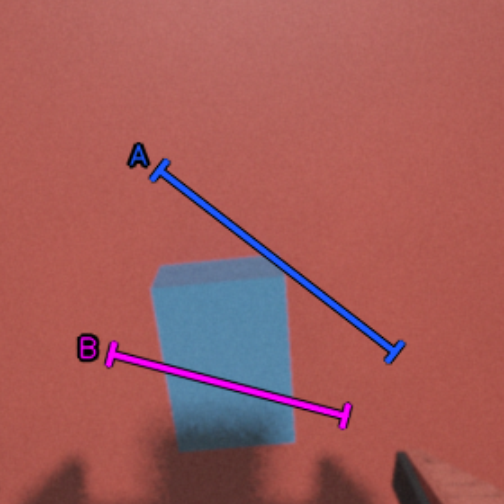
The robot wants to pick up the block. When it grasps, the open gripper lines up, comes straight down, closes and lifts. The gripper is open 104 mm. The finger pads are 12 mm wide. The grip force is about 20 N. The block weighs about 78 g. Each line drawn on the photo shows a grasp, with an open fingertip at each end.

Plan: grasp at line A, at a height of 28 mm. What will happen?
The fingers miss it, and close on air.
